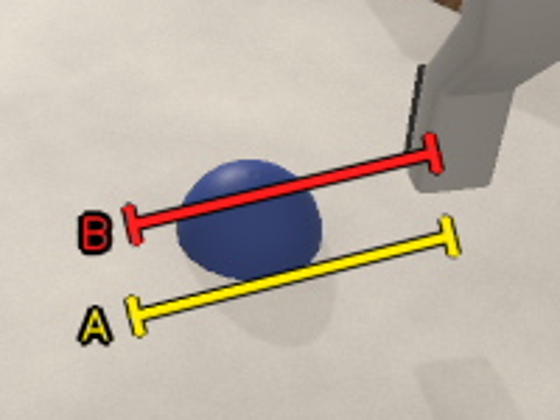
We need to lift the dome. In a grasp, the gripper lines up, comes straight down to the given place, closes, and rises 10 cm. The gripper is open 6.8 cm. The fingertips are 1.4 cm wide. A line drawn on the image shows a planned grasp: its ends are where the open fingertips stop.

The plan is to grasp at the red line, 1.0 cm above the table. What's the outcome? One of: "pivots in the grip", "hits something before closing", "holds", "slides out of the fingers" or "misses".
slides out of the fingers
